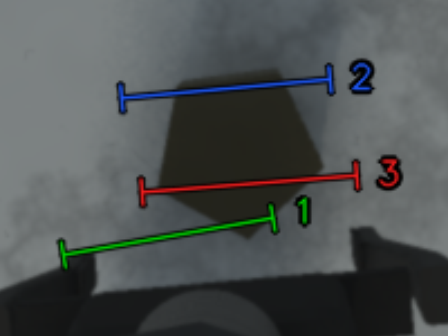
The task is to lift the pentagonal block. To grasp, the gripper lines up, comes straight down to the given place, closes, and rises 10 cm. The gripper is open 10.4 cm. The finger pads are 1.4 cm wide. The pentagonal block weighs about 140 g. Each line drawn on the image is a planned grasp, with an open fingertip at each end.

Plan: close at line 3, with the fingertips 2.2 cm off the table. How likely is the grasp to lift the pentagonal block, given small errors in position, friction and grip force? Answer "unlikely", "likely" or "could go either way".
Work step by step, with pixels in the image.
Open fingertips: [142, 192] and [356, 175]
Way in: clear.
The fingers overlap it by 1.4 cm from their tips.
Width at the pads: 6.9 cm
Once gripped, the pads press on it about 20° from head-on.
Weight: about 140 g
Center of mass: [237, 145], 1.8 cm horizontally from the middle of where it's gripped
The pads can hold that.
Answer: likely
